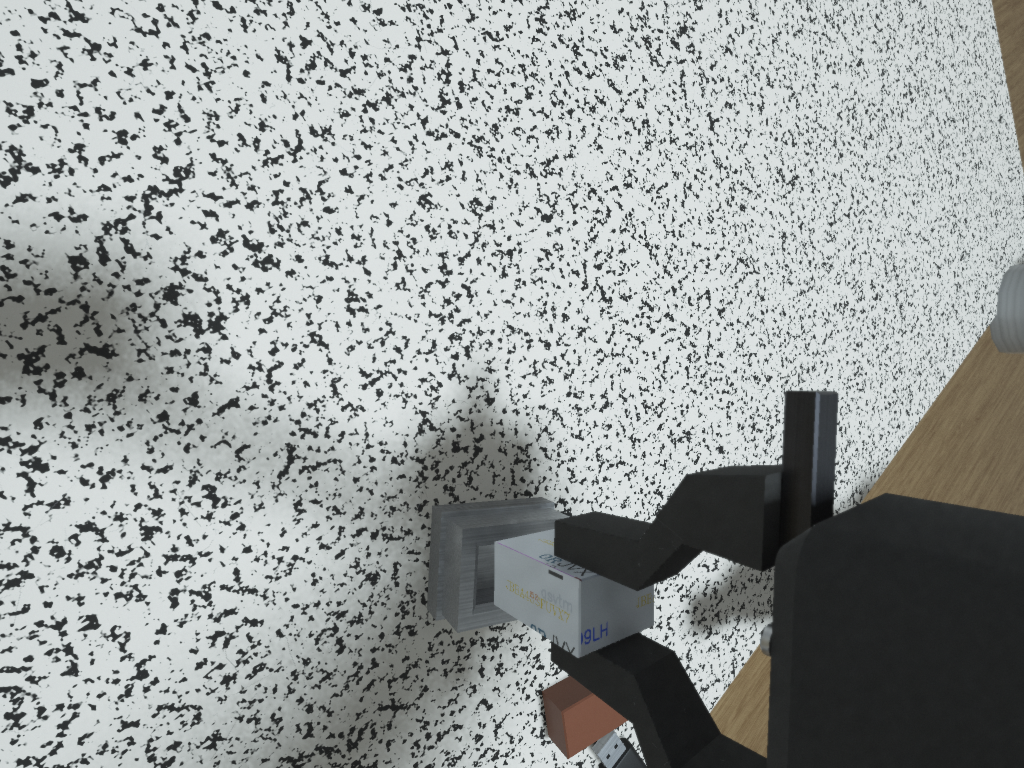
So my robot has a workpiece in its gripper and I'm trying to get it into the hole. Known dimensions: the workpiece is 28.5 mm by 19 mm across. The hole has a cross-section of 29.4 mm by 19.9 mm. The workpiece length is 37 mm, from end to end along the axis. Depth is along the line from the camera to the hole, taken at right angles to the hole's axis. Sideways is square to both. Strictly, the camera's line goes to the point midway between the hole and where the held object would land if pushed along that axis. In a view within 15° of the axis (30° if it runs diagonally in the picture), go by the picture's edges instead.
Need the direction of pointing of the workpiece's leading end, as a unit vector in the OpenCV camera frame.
[-0.59, 0.00, 0.81]
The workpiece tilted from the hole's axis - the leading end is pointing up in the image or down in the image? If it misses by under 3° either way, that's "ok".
down
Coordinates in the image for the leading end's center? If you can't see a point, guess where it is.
[530, 563]
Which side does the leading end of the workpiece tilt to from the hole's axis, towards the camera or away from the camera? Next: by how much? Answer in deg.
4.6° towards
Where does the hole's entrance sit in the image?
[517, 571]
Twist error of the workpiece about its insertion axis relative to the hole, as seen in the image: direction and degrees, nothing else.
counterclockwise 1.7°
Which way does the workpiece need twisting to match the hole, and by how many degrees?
Clockwise, 1.7°
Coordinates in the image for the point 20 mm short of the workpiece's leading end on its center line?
[573, 583]
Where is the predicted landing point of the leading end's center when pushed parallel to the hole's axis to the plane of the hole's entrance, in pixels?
[509, 548]
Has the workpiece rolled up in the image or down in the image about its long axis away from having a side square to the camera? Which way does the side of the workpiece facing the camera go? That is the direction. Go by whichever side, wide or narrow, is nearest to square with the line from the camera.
down
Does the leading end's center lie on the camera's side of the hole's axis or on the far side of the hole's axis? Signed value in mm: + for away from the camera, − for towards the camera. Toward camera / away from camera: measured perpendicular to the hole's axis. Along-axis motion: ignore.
-8.1
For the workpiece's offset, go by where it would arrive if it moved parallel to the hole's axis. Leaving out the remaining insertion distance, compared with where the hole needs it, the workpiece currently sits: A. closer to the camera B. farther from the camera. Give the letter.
A
